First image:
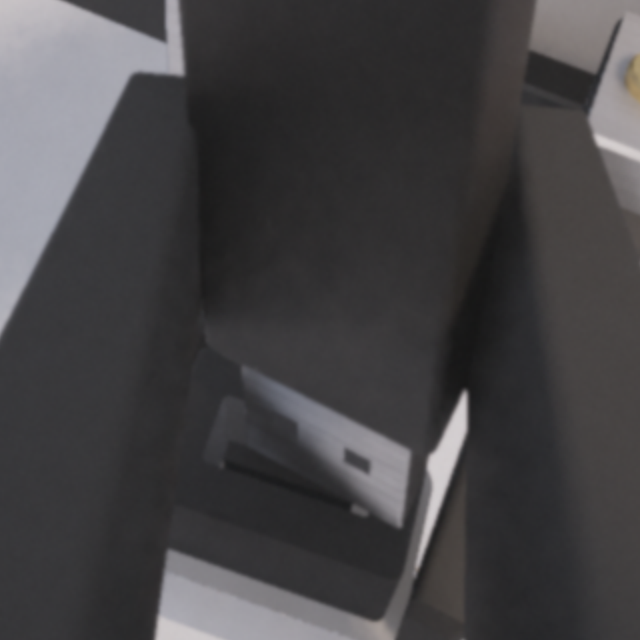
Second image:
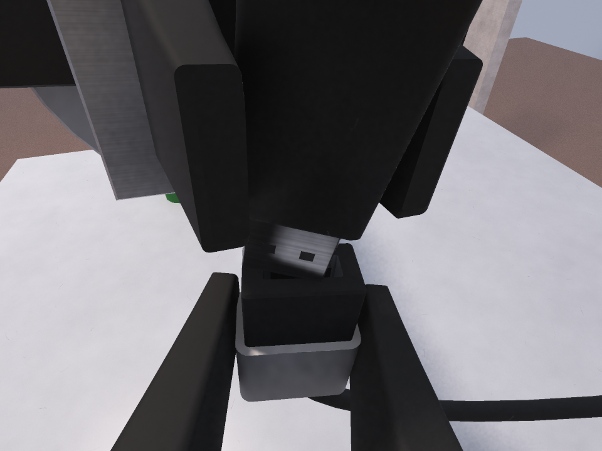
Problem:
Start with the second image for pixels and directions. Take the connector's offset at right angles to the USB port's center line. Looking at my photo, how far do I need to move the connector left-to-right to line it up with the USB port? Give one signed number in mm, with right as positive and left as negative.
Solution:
+2.8 mm
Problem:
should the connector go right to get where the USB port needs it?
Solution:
yes
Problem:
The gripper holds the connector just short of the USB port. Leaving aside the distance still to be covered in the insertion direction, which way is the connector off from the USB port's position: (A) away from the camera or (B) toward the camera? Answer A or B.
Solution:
B
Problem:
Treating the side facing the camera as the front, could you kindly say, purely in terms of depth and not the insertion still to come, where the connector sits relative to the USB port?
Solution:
In front of it
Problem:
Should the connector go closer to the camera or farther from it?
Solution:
Farther
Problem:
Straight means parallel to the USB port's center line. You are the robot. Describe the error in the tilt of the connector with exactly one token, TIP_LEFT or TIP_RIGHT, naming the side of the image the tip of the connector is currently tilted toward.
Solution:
TIP_LEFT
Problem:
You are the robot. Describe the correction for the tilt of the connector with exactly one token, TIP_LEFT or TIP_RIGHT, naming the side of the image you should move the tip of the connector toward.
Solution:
TIP_RIGHT
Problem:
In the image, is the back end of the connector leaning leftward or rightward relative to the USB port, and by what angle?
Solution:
Rightward, 7°
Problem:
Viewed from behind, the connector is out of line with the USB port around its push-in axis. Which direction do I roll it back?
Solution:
Counterclockwise
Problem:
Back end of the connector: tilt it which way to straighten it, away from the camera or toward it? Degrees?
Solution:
Away from the camera, 9°
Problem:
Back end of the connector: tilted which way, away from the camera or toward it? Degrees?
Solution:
Toward the camera, 9°
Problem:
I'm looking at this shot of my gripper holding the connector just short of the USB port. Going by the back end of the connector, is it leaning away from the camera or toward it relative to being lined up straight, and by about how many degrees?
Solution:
Toward the camera, 9°
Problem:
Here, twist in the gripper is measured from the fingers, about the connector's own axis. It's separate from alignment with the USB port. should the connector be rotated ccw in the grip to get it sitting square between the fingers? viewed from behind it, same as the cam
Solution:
yes
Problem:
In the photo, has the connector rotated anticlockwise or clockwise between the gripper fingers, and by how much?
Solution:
It has rotated 25° clockwise between the fingers.
